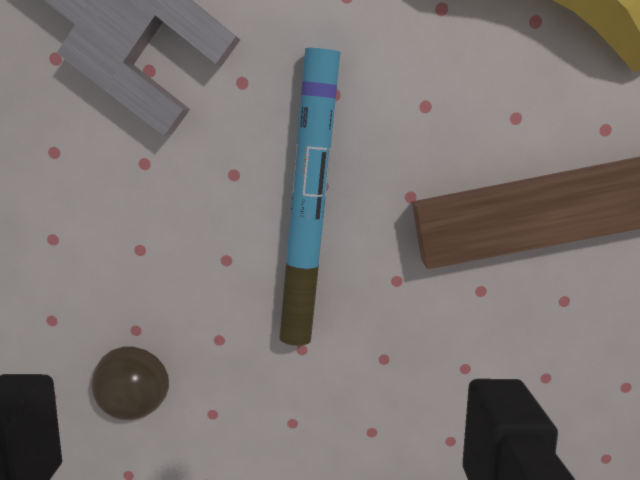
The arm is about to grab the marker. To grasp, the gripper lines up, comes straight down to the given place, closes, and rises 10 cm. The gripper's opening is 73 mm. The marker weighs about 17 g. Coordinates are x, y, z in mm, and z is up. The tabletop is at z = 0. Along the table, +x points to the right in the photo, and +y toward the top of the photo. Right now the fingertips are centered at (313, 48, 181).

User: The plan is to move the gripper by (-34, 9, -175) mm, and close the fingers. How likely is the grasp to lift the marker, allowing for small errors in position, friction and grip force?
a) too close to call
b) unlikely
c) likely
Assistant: b
